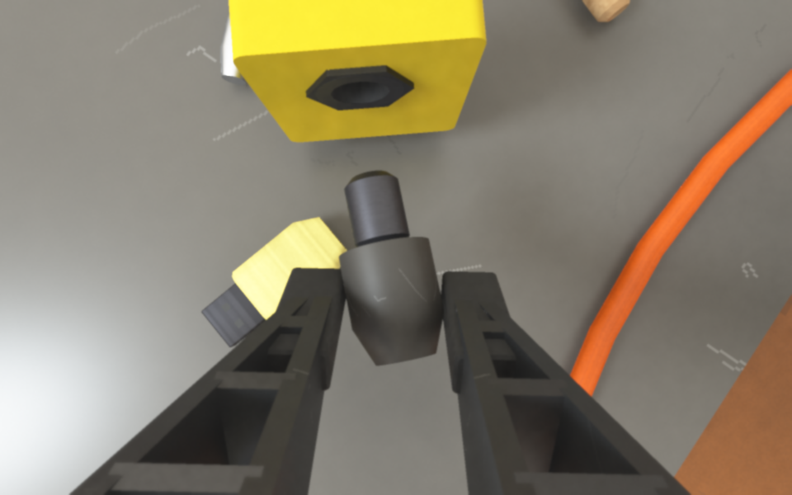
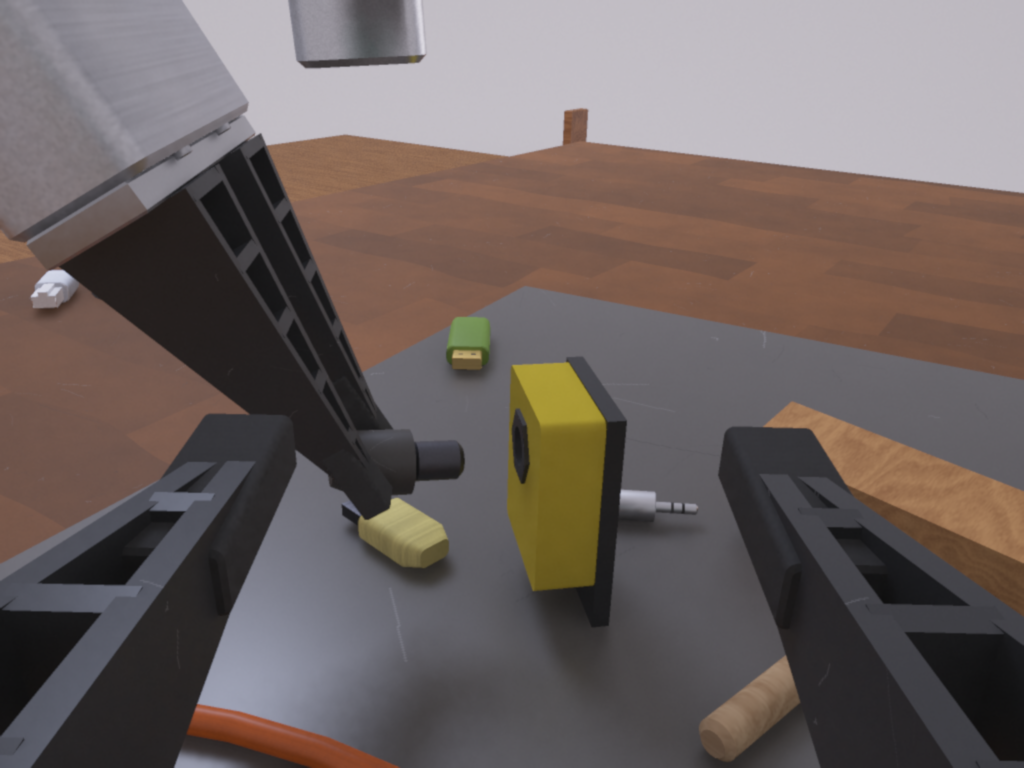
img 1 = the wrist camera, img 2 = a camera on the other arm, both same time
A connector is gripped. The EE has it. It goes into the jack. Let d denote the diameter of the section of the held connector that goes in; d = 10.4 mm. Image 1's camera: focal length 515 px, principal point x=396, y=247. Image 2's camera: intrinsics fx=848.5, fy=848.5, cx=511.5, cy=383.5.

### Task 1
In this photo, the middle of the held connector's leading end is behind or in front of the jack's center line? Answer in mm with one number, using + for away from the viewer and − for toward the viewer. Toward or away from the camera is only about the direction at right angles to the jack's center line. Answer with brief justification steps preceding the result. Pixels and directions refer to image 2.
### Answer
Image 2: tip at x=461, y=459, jack at x=518, y=446
Image 1: tip at x=369, y=177, jack at x=360, y=92
Let g be the gap along the axis, d the offset away from image 2's camera, and s the offset downward in image 2
s ≈ 2.5 mm
In image 2 it looks 15.4 mm out along the axis: 0.98 g + 0.18 d = 15.4
In image 1 it looks 0.6 mm across the axis (right is positive): -0.86 d + 0.52 s = 0.6
Solving: g = 15.6 mm, d = 0.8 mm
Answer: +0.8
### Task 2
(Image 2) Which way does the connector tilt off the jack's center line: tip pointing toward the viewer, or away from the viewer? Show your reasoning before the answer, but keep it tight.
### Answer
If it were straight, the connector would be seen about 84° from end-on
It's seen about 75° from end-on
Its rear end leans 84 - 75 = 9° toward the viewer, so its tip points away from the viewer
Answer: Away
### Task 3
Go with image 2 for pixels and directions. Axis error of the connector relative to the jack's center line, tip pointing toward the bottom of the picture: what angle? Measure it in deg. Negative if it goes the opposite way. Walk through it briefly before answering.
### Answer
Tip at x=461, y=459
20 mm back along its center line: x=386, y=462
If it were straight, that would be at x=385, y=464
The difference has a component of 1.8 px toward the top of the picture
At about 3.85 px/mm, that's 1.8 / 3.85 = 0.5 mm
Its rear end leans asin(0.5 / 20) = 1° that way, so its tip points toward the bottom of the picture
Answer: +1
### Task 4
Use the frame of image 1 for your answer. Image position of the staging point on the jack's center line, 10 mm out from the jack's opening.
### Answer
x=364, y=145
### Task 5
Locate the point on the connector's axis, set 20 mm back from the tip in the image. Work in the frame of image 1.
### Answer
x=390, y=280
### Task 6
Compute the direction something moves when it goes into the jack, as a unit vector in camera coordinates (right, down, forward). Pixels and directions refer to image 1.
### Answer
[-0.08, -0.99, 0.07]
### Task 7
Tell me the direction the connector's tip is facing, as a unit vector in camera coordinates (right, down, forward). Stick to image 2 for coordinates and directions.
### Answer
[0.95, -0.01, 0.32]
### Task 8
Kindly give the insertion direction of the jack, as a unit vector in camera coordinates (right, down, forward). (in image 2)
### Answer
[0.98, -0.05, 0.18]
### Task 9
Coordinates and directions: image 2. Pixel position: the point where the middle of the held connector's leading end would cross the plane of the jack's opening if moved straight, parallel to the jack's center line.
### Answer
x=518, y=455
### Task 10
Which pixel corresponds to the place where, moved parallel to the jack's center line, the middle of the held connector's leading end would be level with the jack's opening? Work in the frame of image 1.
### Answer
x=363, y=97
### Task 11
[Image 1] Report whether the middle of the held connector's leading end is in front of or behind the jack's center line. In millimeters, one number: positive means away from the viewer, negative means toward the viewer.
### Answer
+2.6
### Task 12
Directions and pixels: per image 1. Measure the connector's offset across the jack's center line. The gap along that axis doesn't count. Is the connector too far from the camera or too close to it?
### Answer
Too far from the camera, by 2.6 mm.
